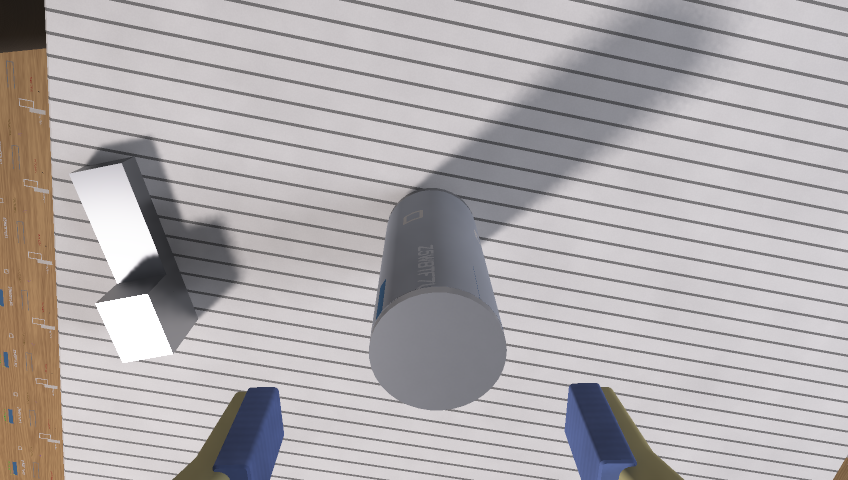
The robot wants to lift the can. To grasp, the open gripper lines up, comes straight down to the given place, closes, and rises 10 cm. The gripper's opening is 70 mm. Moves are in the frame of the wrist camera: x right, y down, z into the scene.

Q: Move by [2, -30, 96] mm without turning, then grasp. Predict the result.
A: It slips out as the fingers close.

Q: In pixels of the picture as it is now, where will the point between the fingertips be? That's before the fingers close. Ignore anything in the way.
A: [429, 268]

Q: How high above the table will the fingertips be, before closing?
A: 106 mm

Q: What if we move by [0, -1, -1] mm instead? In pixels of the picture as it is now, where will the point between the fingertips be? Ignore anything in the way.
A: [424, 406]

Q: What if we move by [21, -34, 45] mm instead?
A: [490, 265]

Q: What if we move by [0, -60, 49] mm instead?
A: [424, 185]

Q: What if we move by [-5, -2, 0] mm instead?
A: [403, 400]

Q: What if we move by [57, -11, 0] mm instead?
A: [657, 365]

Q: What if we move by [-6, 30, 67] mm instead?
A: [406, 437]
